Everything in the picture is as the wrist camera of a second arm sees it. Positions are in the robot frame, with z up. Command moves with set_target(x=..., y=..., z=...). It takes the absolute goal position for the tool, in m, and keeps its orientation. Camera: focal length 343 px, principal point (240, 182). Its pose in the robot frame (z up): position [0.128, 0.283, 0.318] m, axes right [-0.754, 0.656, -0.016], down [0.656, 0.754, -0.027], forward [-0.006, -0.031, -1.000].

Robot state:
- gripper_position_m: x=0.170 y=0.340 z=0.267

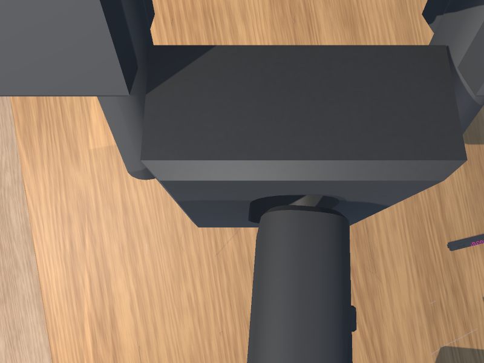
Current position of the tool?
x=0.170 y=0.340 z=0.267

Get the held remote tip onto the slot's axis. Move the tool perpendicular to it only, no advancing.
set_target(x=0.171, y=0.339, z=0.266)
